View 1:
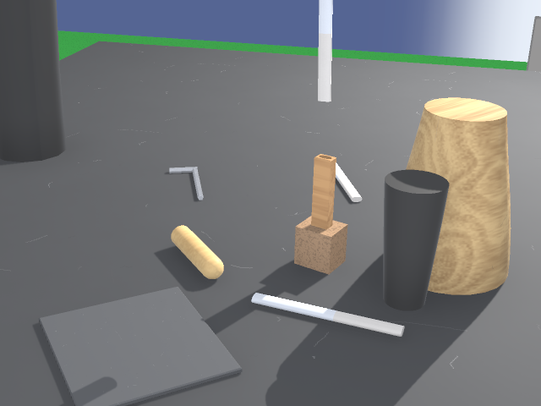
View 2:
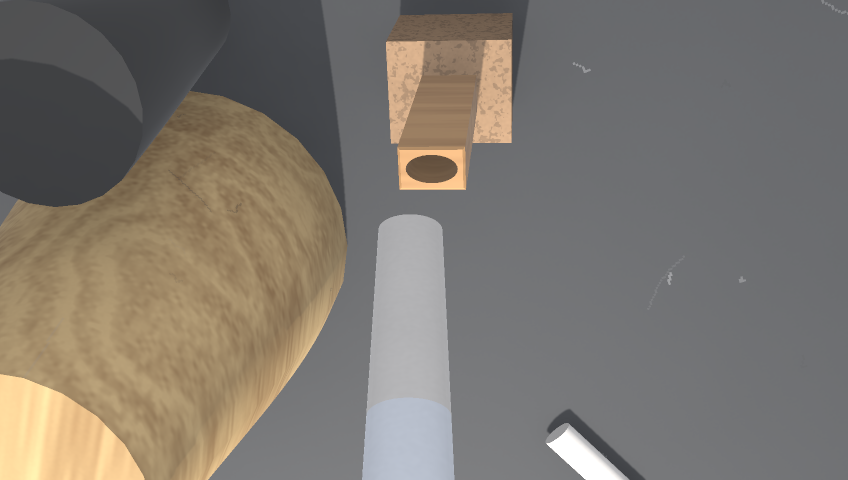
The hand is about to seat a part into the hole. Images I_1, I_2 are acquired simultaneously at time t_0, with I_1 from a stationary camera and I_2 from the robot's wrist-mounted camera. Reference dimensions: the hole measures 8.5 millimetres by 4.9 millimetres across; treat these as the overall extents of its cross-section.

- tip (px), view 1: (324, 100)
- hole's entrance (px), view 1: (325, 157)
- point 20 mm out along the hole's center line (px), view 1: (327, 124)
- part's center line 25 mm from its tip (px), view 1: (324, 56)
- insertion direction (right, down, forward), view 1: [-0.02, 0.91, 0.40]
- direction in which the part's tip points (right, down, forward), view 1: [0.00, 0.96, 0.28]
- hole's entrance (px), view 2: (431, 169)
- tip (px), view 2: (410, 230)
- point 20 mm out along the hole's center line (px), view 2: (420, 216)
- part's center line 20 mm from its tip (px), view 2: (409, 316)
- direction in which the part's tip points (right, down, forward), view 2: [0.00, -0.49, 0.87]
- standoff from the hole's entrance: 35.3 mm
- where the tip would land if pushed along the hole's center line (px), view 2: (432, 142)
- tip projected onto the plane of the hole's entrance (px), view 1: (321, 159)

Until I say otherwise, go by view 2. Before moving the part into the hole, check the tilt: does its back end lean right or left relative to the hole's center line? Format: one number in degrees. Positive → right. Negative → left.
6

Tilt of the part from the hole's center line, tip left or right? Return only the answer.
left

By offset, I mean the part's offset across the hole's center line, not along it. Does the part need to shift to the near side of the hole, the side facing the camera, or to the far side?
far

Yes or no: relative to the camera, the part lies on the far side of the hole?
No

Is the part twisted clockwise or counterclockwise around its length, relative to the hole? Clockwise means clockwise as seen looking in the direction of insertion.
clockwise

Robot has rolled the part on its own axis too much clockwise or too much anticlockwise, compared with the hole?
clockwise

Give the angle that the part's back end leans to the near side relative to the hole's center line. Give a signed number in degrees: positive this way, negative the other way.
-4

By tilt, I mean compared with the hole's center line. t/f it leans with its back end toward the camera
false

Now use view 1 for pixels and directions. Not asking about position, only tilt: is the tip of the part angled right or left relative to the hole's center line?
right

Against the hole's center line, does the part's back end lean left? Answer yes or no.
yes
